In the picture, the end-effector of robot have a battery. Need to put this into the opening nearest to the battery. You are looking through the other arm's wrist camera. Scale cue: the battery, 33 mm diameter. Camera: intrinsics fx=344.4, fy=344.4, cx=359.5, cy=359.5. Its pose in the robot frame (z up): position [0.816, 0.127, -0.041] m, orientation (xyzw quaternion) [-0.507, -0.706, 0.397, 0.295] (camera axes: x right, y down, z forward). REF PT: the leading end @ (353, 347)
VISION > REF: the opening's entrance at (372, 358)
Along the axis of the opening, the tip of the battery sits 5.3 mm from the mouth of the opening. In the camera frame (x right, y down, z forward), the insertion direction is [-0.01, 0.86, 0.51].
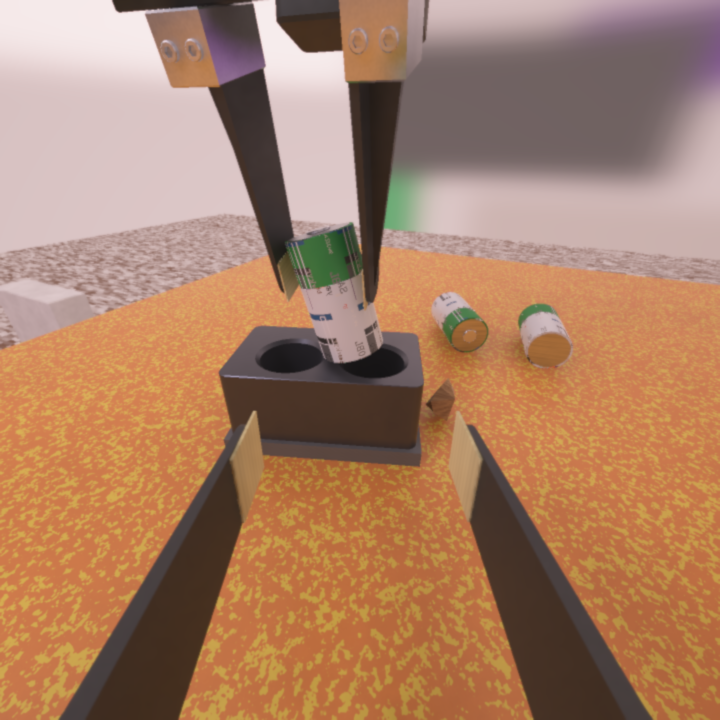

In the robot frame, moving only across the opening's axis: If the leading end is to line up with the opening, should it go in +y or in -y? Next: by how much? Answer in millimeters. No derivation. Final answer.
10.9 mm +y
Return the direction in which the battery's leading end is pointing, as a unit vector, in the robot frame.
[-0.02, 0.27, -0.96]
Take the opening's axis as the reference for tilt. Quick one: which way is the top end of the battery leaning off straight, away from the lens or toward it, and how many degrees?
Away from the lens, 4°
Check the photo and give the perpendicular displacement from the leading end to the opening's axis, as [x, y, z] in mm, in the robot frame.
[-0.9, 10.9, 0.0]
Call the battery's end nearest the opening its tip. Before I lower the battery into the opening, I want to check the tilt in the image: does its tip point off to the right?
Yes
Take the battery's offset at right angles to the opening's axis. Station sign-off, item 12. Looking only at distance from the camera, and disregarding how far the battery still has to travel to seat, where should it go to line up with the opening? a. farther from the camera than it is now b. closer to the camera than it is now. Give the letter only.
b
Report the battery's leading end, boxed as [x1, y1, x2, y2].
[324, 334, 382, 363]
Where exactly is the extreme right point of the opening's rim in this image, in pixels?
(404, 359)
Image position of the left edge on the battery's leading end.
(324, 354)
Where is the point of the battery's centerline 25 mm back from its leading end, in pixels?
(340, 304)
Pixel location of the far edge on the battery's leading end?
(354, 335)
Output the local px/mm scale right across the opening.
1.8
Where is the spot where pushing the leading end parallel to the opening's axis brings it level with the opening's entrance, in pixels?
(353, 356)
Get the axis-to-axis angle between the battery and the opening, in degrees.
16
